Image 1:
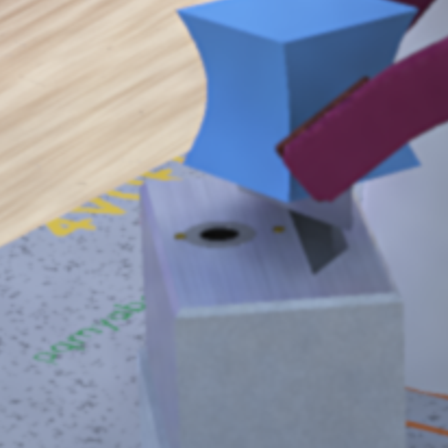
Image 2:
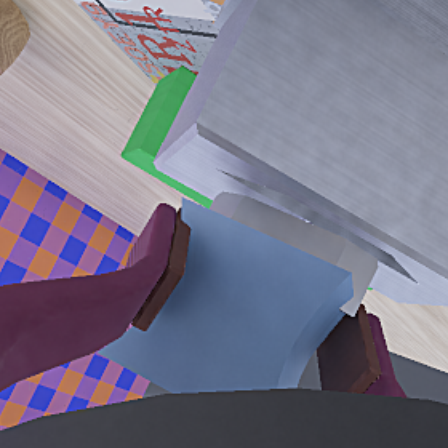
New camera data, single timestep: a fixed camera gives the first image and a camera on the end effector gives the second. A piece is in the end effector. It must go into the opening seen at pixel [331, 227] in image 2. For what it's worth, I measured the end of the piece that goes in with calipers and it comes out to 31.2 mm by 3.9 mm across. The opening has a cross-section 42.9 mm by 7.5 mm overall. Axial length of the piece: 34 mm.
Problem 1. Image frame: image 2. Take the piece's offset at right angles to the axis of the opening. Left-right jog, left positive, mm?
-5.9 mm
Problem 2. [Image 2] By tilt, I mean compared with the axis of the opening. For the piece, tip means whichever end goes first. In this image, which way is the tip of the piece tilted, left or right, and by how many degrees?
Right, 2 degrees
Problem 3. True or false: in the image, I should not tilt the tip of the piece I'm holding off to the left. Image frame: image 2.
False
